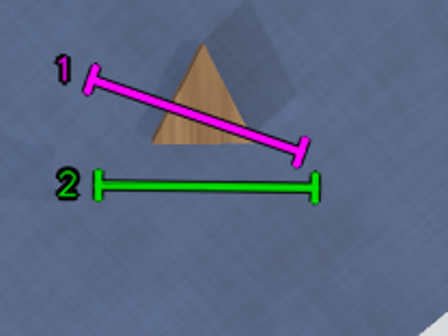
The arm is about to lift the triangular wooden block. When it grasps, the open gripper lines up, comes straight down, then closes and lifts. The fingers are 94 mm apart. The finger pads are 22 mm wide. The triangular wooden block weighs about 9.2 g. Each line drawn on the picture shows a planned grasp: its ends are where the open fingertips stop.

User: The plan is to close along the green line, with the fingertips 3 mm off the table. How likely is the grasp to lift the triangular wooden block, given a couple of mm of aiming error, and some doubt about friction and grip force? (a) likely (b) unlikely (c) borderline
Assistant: b
